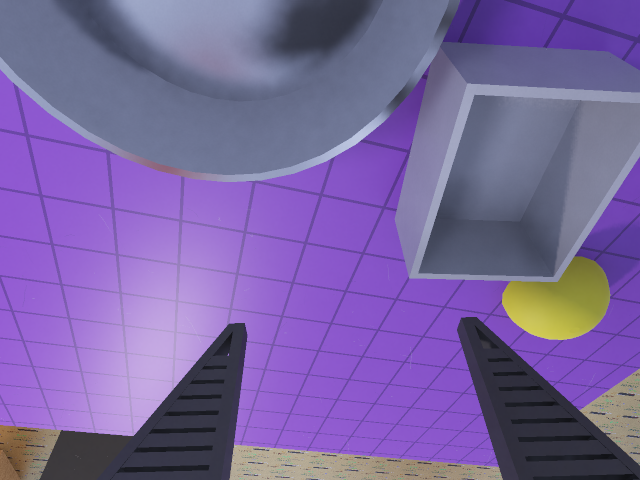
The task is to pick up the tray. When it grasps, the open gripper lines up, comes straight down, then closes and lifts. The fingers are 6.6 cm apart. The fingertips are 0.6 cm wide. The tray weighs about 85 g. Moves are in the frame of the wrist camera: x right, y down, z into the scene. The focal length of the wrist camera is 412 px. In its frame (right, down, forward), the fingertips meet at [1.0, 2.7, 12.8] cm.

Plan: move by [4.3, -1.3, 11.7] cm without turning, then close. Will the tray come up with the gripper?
No.

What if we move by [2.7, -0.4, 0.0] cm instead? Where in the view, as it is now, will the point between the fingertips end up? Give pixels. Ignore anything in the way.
[439, 312]

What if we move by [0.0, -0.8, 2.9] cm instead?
[346, 290]
